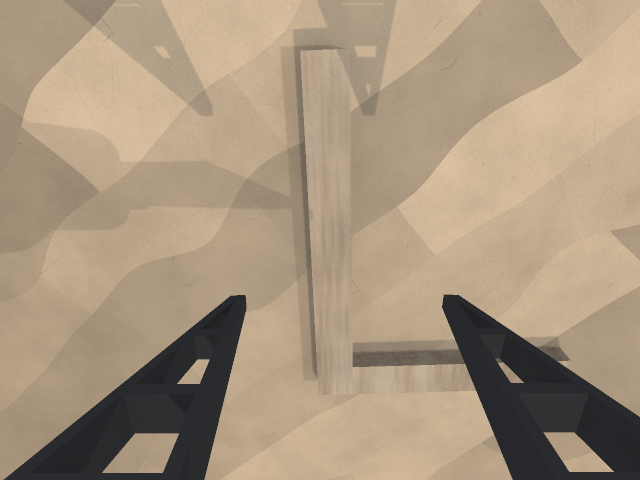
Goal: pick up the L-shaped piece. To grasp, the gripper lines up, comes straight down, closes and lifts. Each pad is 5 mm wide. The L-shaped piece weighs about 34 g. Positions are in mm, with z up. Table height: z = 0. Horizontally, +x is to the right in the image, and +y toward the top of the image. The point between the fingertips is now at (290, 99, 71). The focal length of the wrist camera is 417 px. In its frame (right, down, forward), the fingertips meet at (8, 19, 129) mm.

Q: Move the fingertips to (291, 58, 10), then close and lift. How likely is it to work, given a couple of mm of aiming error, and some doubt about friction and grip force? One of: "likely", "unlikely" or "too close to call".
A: too close to call

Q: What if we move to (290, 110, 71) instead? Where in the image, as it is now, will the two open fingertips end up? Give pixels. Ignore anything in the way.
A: (243, 271) and (447, 270)

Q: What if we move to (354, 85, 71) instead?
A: (446, 338) and (634, 338)
